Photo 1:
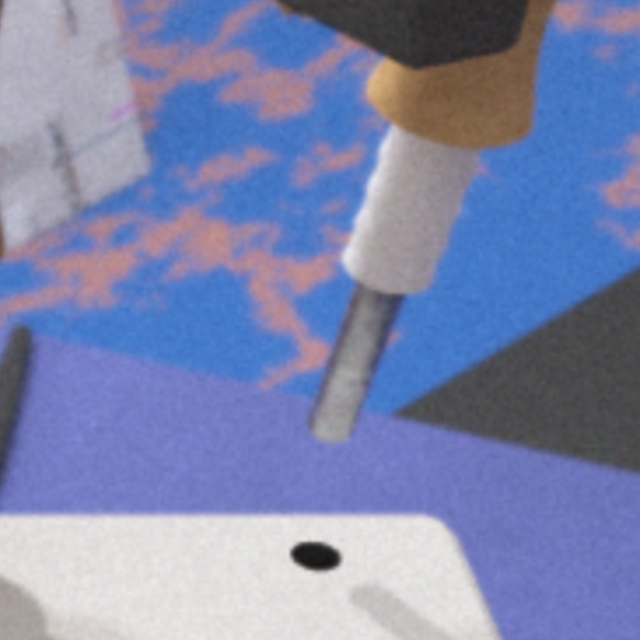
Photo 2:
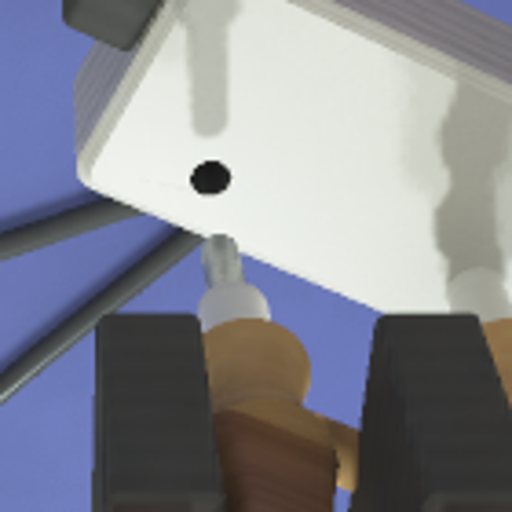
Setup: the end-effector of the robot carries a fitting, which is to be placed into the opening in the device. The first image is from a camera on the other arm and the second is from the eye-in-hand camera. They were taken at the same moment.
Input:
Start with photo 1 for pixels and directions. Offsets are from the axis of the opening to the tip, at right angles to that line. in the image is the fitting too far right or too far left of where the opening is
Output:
too far left
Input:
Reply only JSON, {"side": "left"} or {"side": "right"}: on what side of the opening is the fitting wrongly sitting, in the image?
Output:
{"side": "left"}
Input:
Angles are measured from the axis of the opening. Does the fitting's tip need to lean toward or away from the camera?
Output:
It needs to lean toward the camera.
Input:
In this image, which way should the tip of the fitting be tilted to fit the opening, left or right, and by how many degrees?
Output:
Right, 7.1 degrees
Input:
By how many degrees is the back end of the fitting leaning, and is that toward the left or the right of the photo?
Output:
7.1°, toward the right.
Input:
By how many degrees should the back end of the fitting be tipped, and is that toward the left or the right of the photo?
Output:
7.1°, toward the left.
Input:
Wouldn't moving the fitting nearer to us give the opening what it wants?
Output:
Yes
